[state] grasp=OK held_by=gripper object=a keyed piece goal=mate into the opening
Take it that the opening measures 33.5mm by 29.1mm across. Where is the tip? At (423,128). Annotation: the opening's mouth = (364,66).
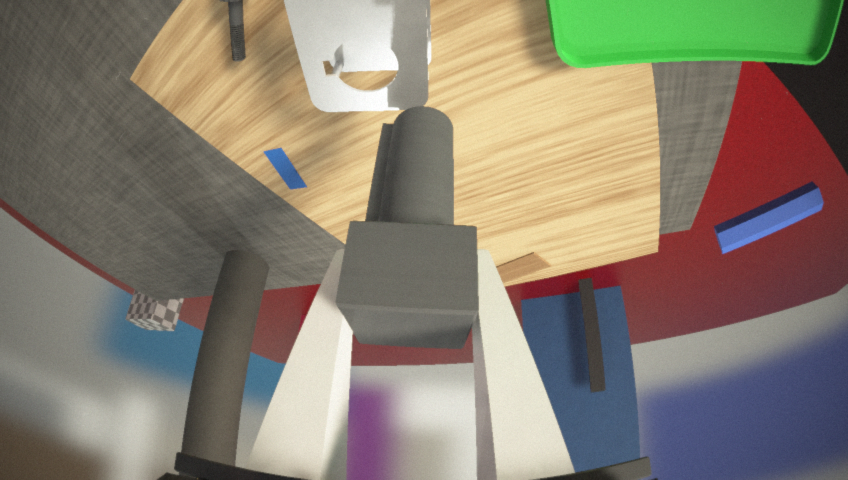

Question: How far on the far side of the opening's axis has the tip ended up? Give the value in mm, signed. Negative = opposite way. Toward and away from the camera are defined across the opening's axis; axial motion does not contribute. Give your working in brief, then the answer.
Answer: Tip at (423,128), opening at (364,66)
Gap along the axis ≈ 9.7 mm
Pushed straight in, it lands at (424,115)
Its miss has a component of 39.3 px away from the camera
Scale that way ≈ 1.75 px/mm
Offset = 39.3 / 1.75 = 22.5 mm
=> 22.5

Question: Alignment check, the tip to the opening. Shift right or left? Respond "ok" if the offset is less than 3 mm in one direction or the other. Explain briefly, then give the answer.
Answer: Tip at (423,128), opening at (364,66)
Gap along the axis ≈ 9.7 mm
Pushed straight in, it lands at (424,115)
Its miss has a component of 67.6 px right
Scale that way ≈ 2.2 px/mm
Offset = 67.6 / 2.2 = 30.7 mm
=> left

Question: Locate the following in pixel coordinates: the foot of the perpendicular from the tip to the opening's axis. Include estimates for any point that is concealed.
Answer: (360,78)
